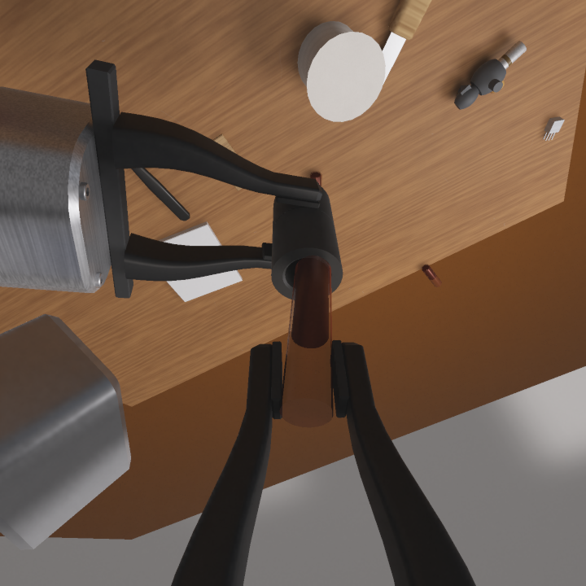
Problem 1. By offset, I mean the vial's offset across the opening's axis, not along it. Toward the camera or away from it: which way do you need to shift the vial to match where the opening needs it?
Away
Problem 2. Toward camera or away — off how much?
5.8 mm toward the camera.
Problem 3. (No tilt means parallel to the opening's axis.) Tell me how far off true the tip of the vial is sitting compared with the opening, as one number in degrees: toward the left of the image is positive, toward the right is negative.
-5°
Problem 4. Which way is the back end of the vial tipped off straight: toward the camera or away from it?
The back end is tipped toward the camera.
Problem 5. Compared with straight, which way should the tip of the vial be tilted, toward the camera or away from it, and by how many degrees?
Toward the camera, 4°
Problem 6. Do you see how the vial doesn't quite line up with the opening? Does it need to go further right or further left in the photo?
It needs to go further left.
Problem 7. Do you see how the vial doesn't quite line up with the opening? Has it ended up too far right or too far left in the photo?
It's ended up too far right.
